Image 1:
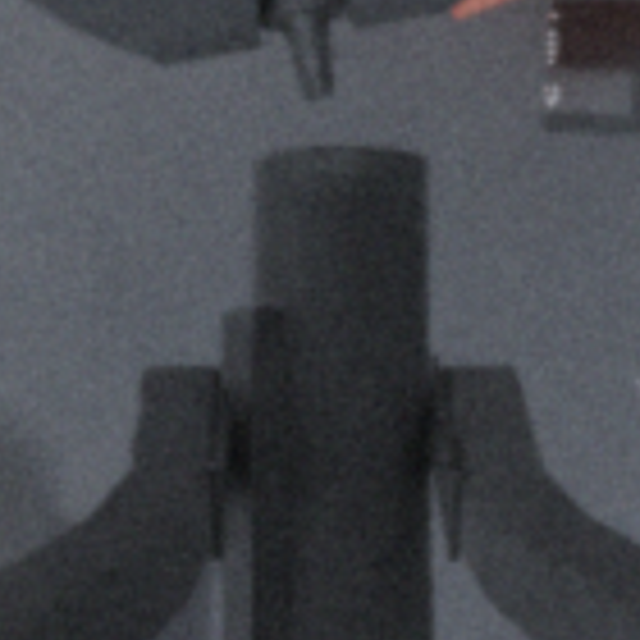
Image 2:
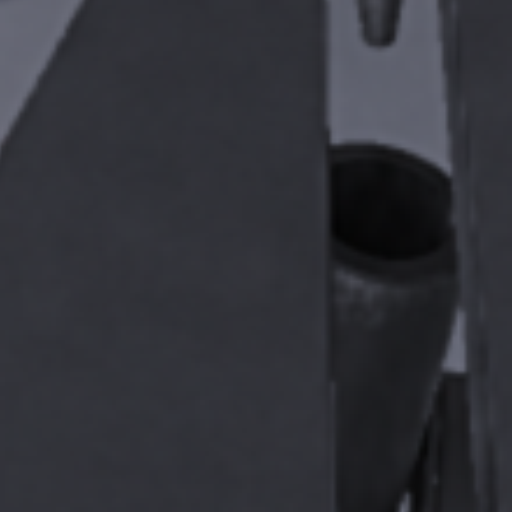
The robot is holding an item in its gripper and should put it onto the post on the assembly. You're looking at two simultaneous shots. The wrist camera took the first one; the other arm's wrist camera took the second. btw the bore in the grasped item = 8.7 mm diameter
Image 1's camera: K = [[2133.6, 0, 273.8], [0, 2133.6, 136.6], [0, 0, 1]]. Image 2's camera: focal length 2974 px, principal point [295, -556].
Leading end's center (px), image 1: [339, 158]
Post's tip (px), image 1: [319, 97]
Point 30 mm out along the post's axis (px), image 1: [402, 503]
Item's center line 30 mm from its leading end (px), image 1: [341, 601]
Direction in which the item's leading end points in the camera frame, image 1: [0.00, -0.99, 0.15]
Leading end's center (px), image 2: [381, 208]
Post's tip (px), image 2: [378, 37]
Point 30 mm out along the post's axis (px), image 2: [373, 407]
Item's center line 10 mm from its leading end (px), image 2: [348, 332]
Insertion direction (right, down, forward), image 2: [0.00, -0.90, -0.44]
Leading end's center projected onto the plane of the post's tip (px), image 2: [383, 127]
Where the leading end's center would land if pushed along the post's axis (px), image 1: [322, 74]

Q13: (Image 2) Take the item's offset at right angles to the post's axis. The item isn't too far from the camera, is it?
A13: No, it isn't.

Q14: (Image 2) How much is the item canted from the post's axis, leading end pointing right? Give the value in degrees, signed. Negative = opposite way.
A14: 11.1

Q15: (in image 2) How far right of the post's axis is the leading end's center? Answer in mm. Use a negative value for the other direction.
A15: 0.3

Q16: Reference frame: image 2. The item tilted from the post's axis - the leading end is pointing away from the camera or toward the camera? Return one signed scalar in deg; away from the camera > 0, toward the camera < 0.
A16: -0.9
